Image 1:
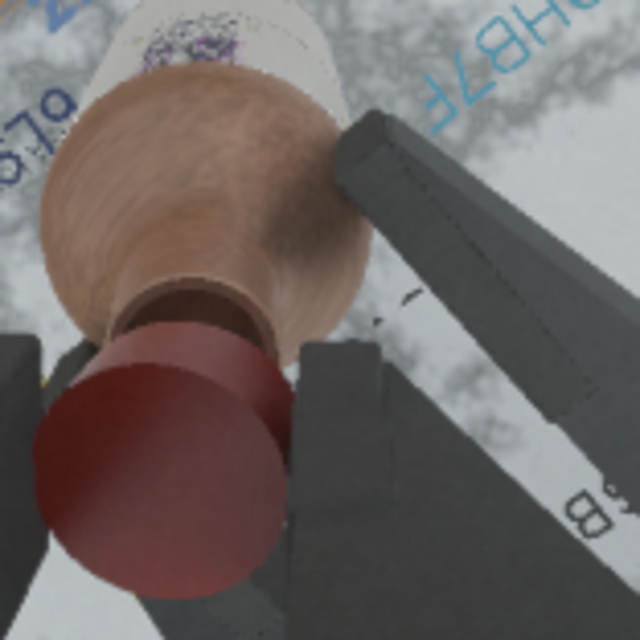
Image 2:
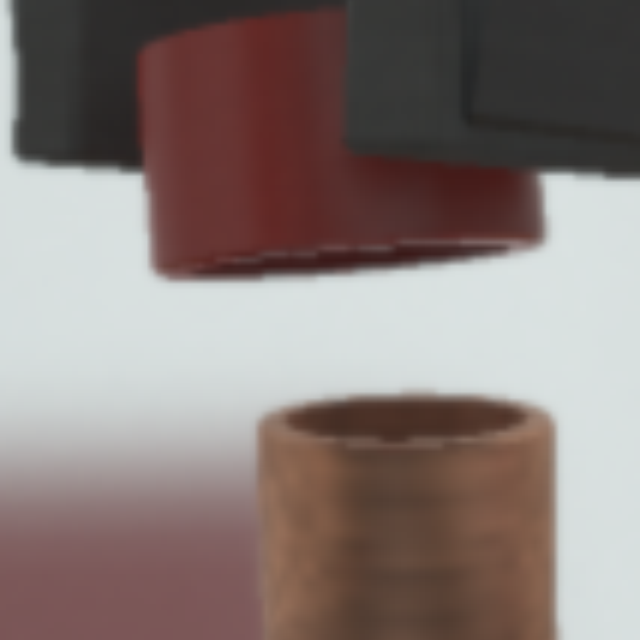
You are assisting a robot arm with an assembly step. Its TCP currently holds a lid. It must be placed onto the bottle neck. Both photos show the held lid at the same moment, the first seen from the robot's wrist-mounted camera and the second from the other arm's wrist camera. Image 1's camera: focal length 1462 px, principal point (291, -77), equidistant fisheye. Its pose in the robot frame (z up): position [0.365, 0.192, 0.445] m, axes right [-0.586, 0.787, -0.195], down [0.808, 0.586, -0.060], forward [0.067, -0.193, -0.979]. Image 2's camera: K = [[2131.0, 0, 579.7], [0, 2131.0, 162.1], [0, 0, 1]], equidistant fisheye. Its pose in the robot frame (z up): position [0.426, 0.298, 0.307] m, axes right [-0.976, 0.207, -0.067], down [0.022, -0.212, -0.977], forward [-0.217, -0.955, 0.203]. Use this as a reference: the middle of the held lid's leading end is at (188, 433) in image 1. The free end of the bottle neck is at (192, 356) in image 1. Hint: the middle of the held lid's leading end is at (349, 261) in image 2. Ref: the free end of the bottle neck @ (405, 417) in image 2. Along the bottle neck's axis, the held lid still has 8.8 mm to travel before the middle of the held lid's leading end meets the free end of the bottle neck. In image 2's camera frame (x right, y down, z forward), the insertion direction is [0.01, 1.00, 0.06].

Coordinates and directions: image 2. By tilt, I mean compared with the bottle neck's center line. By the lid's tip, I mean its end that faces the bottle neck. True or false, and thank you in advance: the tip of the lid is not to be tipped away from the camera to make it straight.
False
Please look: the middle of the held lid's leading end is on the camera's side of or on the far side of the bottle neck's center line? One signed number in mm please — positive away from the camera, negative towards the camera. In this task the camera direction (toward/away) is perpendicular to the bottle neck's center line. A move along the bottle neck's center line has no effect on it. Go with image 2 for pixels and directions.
-2.4
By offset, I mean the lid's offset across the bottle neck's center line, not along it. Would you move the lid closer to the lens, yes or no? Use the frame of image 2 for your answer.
No
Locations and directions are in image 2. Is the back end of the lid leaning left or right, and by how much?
Left, 4°
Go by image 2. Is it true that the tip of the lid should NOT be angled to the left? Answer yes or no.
no
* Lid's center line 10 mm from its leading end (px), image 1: (161, 477)
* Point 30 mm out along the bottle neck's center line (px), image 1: (177, 513)
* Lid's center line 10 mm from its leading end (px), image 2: (335, 75)
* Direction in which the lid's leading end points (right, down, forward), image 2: [0.09, 0.99, -0.11]
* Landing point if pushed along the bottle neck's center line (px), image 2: (353, 426)
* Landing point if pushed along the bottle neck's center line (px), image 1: (191, 392)
